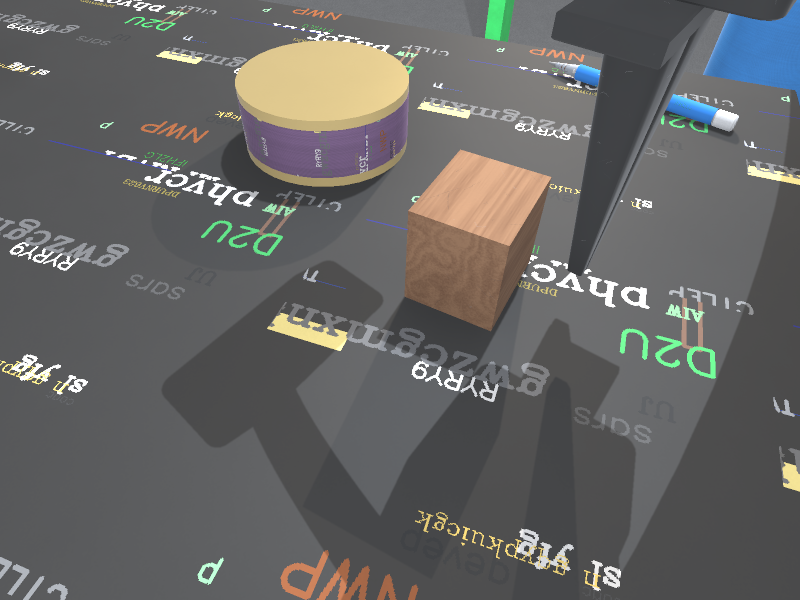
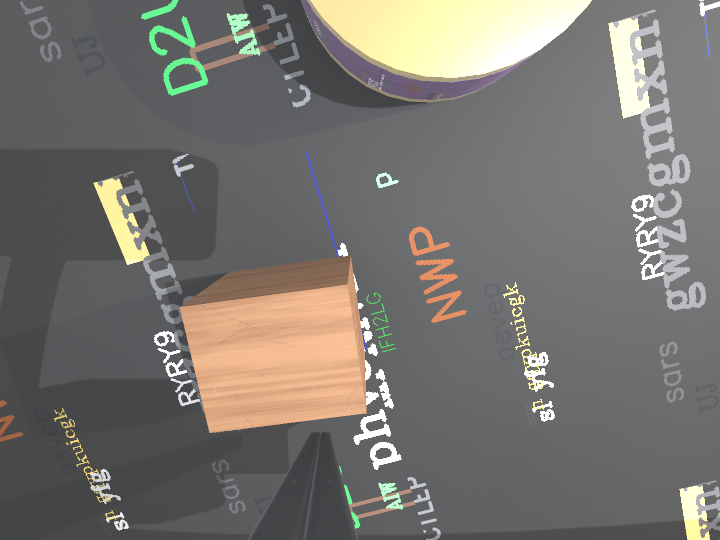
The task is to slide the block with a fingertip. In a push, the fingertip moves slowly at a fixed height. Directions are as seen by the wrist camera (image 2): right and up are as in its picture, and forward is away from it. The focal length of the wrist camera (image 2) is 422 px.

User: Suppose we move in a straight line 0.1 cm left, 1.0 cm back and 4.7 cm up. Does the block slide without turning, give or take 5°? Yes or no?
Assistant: No

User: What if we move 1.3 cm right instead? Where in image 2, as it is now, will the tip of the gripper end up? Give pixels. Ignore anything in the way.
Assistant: (359, 437)

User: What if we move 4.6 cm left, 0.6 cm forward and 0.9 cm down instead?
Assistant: (194, 457)
